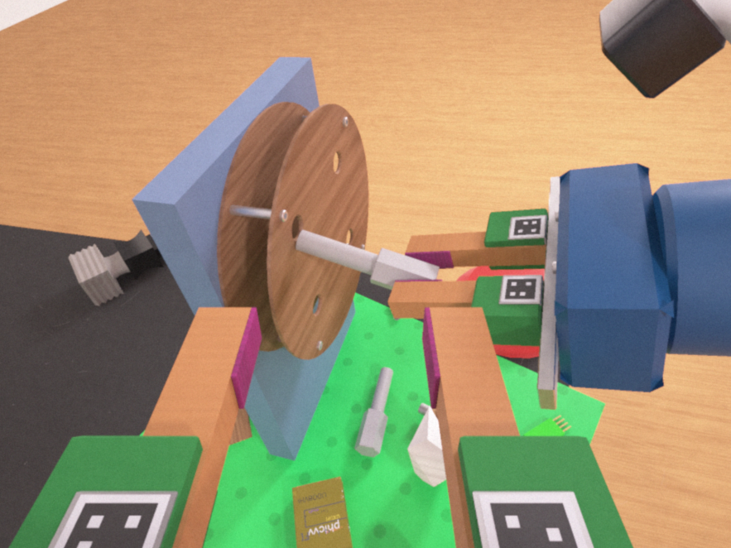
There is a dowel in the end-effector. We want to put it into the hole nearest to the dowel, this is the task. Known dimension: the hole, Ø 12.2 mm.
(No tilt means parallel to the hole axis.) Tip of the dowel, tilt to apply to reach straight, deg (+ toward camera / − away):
-11°
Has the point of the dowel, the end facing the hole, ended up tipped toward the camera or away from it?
Toward the camera
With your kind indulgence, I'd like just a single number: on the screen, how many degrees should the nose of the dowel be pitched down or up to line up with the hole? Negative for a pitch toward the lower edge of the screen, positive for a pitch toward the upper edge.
-11°
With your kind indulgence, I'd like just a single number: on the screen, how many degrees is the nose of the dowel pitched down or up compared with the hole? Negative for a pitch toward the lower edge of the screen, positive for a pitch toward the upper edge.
+11°
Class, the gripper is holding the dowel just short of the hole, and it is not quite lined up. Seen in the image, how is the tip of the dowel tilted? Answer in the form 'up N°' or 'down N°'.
up 11°
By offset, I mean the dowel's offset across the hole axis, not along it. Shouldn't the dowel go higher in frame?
Yes
